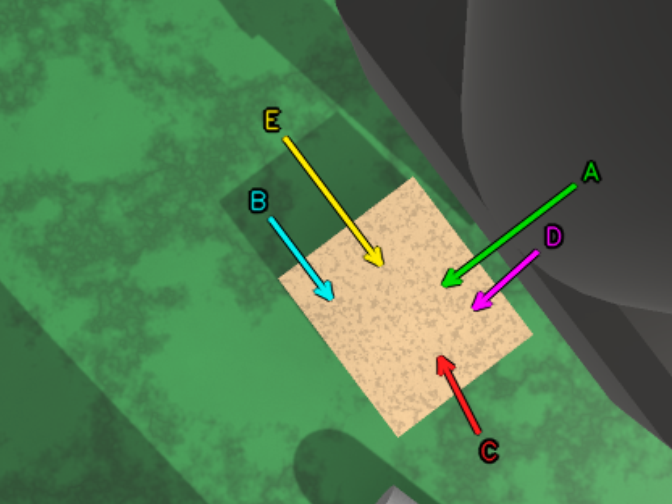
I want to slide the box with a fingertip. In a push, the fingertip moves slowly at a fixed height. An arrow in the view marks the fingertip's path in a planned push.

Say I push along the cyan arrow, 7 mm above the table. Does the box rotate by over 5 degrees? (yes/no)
yes
